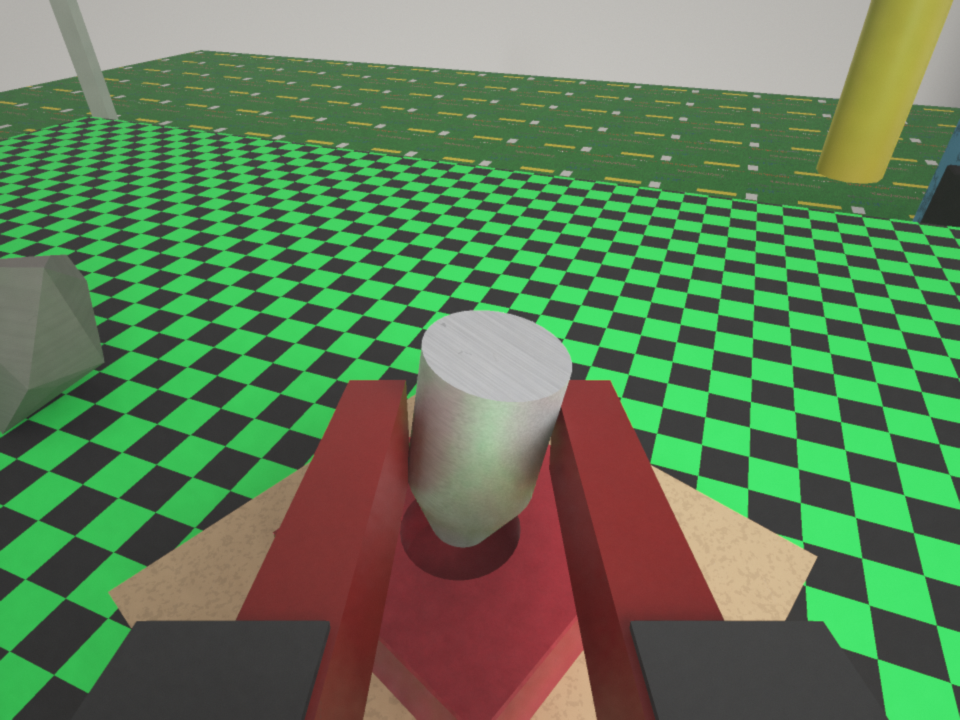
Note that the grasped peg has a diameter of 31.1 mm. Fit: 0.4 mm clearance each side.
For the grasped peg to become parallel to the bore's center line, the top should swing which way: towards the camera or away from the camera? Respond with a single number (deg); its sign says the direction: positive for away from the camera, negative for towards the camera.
0.8
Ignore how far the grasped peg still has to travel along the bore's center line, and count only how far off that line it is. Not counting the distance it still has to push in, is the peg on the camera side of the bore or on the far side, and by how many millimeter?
On the camera side, 1.4 mm.
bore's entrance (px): (460, 526)
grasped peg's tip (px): (460, 522)
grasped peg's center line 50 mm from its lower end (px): (493, 372)
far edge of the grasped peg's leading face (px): (459, 498)
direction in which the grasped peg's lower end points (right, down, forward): [-0.16, 0.79, 0.59]
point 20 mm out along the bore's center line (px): (458, 475)
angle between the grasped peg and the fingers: 77.1°
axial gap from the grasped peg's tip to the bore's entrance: 3.8 mm
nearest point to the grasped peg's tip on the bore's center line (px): (460, 517)
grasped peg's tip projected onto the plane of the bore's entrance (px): (460, 531)
